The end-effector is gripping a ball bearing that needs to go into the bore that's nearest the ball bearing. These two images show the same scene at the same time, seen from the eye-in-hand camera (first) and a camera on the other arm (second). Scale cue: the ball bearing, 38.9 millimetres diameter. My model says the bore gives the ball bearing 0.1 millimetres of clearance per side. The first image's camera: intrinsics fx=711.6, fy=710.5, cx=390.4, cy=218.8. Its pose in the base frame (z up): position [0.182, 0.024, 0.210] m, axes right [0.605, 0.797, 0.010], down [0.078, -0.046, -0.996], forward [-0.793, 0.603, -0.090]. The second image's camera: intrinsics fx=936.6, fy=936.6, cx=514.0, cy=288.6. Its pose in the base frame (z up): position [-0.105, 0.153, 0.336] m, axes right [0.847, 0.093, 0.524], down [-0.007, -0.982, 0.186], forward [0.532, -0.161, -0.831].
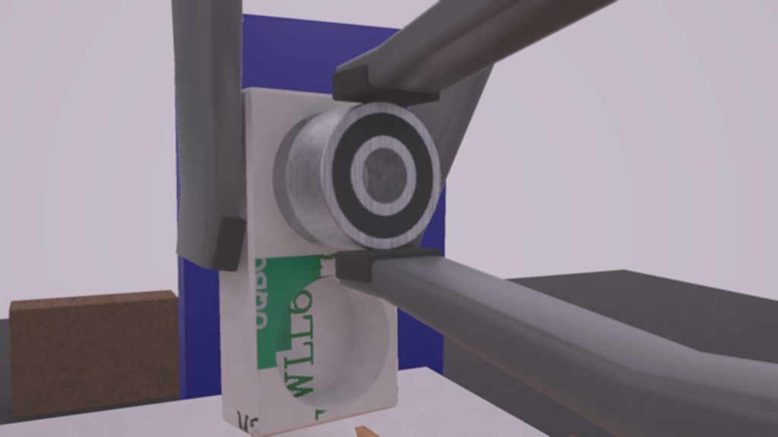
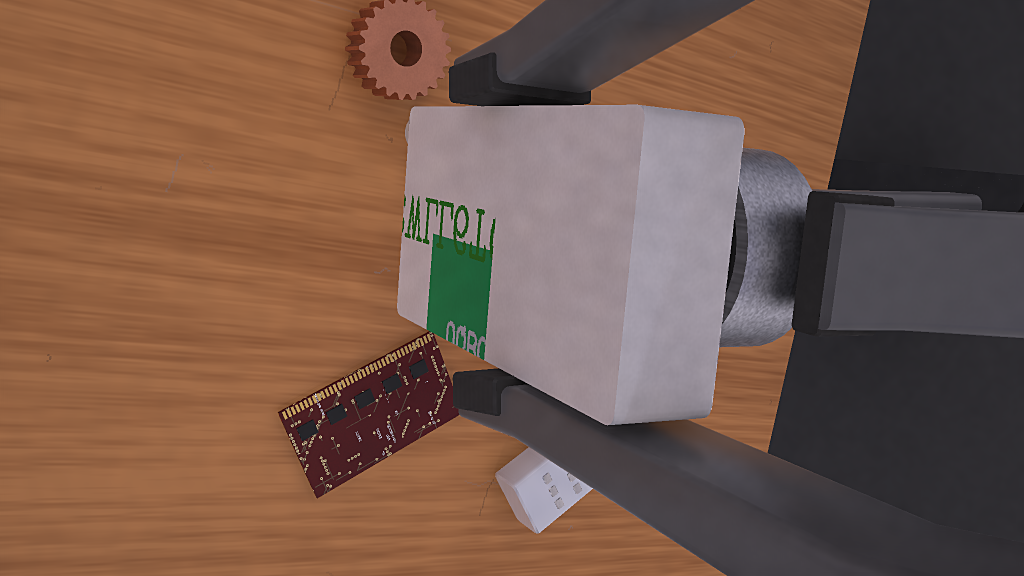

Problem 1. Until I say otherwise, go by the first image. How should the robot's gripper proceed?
It's lined up and straight, so guide it straight in.
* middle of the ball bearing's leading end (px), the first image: (347, 178)
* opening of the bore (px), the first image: (333, 179)
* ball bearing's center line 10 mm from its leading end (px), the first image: (367, 177)
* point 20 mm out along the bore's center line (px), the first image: (373, 177)
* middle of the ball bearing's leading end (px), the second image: (677, 245)
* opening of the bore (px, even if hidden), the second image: (645, 244)
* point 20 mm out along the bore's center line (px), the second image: (728, 247)
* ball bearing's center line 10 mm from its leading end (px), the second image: (718, 247)
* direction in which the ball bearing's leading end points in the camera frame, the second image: [-0.88, -0.01, -0.47]
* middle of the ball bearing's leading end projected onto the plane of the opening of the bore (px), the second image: (645, 244)
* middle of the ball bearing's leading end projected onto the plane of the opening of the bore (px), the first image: (332, 179)
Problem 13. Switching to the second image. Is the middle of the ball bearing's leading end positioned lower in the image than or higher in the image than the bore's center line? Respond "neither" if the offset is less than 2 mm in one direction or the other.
neither
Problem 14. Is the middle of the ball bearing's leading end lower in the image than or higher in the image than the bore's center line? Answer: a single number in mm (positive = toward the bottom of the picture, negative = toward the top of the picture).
0.0
